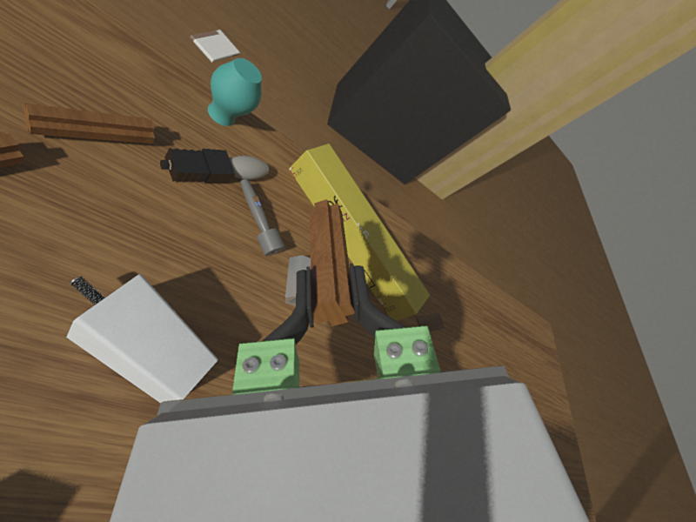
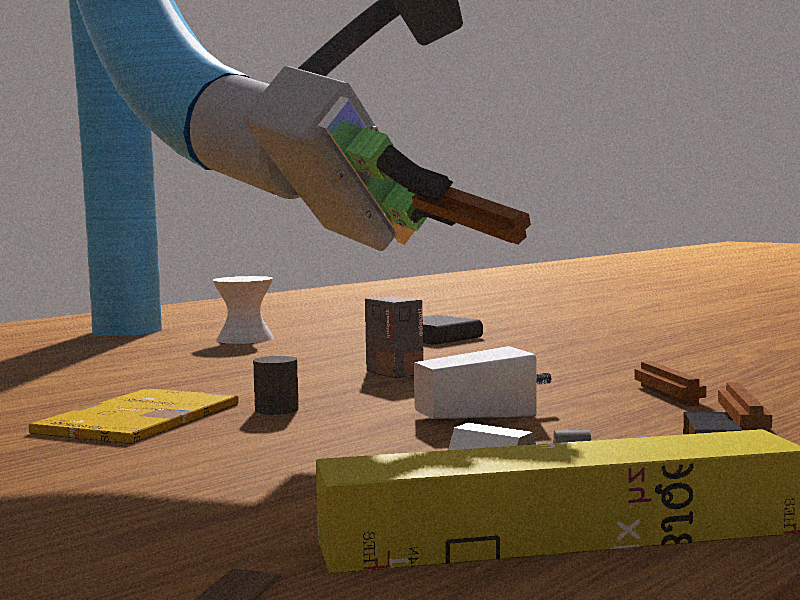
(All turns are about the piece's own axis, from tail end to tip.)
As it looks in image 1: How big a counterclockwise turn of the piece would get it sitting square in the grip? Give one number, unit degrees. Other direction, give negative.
-16
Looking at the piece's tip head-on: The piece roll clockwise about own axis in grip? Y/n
yes
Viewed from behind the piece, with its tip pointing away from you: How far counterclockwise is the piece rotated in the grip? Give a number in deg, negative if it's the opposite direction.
+16
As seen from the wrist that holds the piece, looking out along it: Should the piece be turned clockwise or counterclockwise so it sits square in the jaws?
clockwise
